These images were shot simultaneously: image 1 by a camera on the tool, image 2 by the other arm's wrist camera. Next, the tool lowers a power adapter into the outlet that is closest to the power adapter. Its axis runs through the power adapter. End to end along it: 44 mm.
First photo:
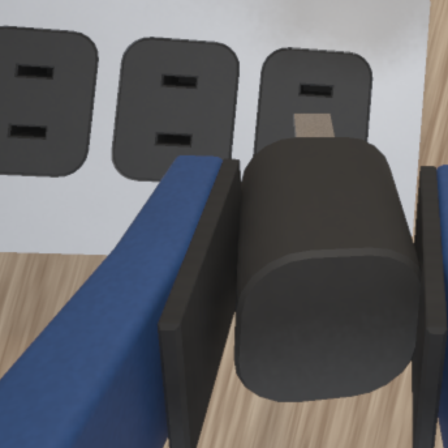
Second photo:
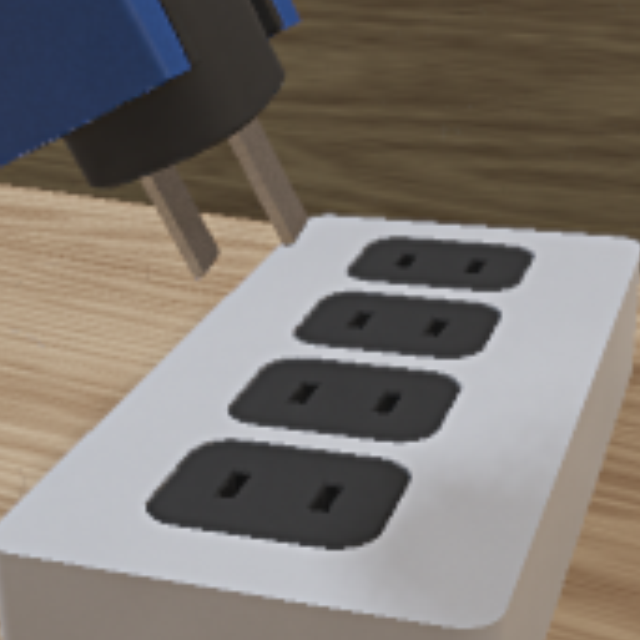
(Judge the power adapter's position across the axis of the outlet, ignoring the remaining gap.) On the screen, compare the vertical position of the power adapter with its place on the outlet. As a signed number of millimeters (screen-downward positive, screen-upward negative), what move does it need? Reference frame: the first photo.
-2 mm
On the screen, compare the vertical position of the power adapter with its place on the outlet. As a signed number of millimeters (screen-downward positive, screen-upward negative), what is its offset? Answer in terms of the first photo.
+2 mm
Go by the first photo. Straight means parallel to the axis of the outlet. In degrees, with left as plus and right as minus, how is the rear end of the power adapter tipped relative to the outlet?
-6°
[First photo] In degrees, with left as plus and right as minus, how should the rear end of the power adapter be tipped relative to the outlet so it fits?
+6°
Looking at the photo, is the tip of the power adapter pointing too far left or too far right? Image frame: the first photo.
It's pointing too far left.
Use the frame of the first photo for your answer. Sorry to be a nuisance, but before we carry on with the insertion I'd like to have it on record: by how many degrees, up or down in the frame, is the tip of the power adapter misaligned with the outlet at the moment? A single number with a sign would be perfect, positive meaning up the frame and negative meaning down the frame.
+24°
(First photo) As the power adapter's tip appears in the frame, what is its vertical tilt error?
Tip tilted up
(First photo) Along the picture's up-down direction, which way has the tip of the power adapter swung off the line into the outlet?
Upward
